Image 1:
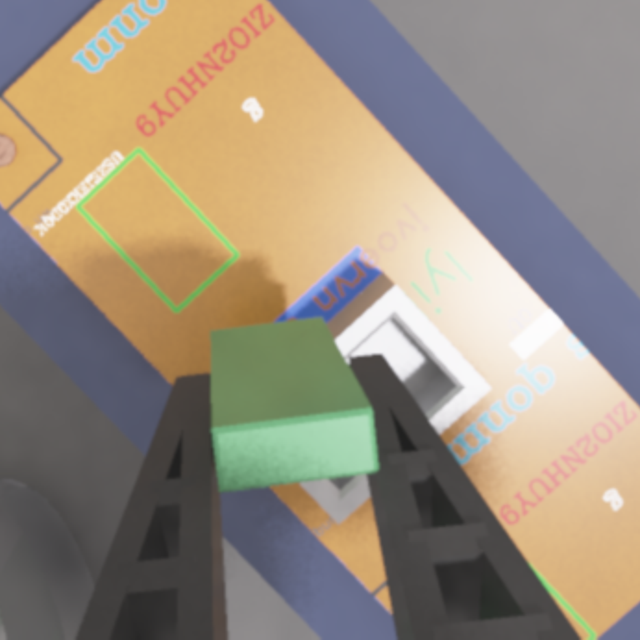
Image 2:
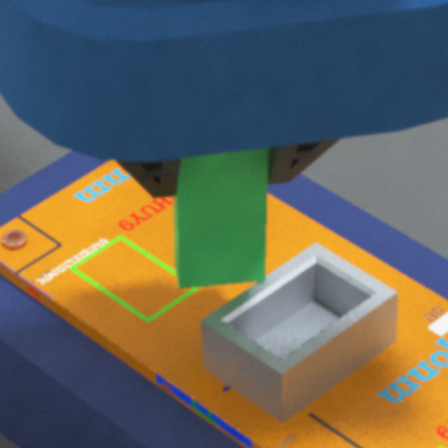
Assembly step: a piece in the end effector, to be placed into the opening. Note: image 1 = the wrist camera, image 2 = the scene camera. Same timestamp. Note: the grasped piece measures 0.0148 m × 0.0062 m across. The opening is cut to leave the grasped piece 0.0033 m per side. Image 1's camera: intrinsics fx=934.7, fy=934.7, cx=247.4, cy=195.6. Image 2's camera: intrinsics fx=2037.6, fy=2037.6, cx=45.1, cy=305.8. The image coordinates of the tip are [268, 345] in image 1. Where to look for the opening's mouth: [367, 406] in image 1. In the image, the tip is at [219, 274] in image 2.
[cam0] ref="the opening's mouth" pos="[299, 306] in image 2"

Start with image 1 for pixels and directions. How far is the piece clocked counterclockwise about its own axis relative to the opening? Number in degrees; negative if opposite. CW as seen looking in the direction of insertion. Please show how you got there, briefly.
Across its tip, its midline runs from [216, 352] to [320, 339]
Matched to the opening, that would run from [230, 380] to [307, 310]
So it's rolled about 36° clockwise
Answer: -36
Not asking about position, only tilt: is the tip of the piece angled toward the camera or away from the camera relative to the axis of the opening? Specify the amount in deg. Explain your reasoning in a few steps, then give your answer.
Tip at [268, 345]
30 mm back along its center line: [288, 421]
If it were straight, that would be at [275, 417]
The difference has a component of 7.4 px away from the camera
At about 9.8 px/mm, that's 7.4 / 9.8 = 0.8 mm
Its back end leans asin(0.8 / 30) = 2° that way, so its tip points toward the camera
Answer: toward, 2 degrees
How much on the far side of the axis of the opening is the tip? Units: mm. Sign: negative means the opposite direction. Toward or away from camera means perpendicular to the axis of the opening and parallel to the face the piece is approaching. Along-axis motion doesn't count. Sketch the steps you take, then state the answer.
Image 1: tip at [268, 345], opening at [367, 406]
Image 2: tip at [219, 274], opening at [299, 306]
Let g be the gap along the axis, d the offset away from image 1's camera, and s the offset to the right in image 1
s ≈ -10.4 mm
In image 1 it looks -11.9 mm out along the axis: 0.32 g + 0.94 d + 0.12 s = -11.9
In image 2 it looks 5.6 mm out along the axis: 0.74 g - 0.64 d + 0.2 s = 5.6
Solving: g = 0.4 mm, d = -11.5 mm
Answer: -11.5
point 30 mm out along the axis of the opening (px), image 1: [404, 496]
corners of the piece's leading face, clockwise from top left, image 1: [214, 332], [318, 319], [322, 358], [218, 371]
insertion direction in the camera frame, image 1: [0.00, -0.08, 1.00]
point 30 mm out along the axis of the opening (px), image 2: [296, 164]
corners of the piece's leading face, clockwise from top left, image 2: [177, 268], [257, 261], [262, 281], [181, 288]
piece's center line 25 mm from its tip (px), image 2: [220, 160]
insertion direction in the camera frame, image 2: [0.10, 0.74, 0.66]
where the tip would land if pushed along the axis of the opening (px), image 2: [219, 277]
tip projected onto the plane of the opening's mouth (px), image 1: [268, 344]
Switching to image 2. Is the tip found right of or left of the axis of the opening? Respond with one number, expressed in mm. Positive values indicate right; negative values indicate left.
-13.2
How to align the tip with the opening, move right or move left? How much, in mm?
right, 13.2 mm
